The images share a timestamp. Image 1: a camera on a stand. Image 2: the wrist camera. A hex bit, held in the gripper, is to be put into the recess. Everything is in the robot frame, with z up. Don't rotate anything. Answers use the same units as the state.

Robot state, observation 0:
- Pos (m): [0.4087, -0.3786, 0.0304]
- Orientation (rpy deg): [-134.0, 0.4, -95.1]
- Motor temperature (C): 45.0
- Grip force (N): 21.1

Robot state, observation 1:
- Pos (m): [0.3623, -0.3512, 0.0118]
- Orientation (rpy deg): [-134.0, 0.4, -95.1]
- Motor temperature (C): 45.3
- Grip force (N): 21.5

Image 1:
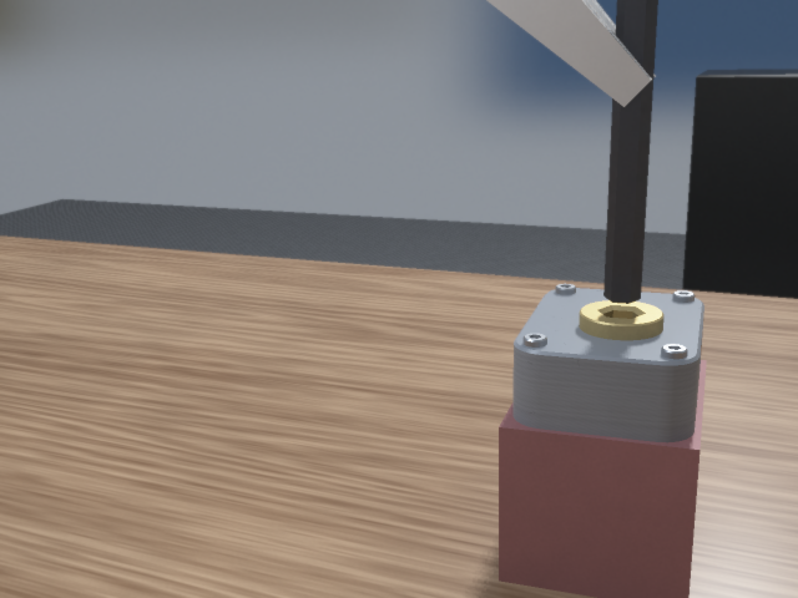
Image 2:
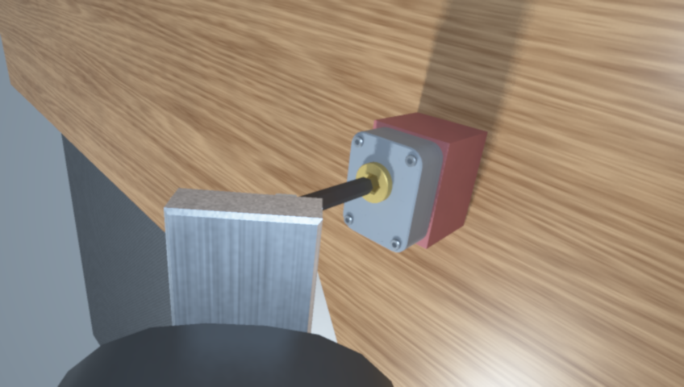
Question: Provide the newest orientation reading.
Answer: [-134.0, 0.4, -95.1]
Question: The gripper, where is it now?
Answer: [0.3623, -0.3512, 0.0118]
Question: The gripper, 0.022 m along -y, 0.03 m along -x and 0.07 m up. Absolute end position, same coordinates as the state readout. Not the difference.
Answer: [0.3323, -0.3732, 0.0818]
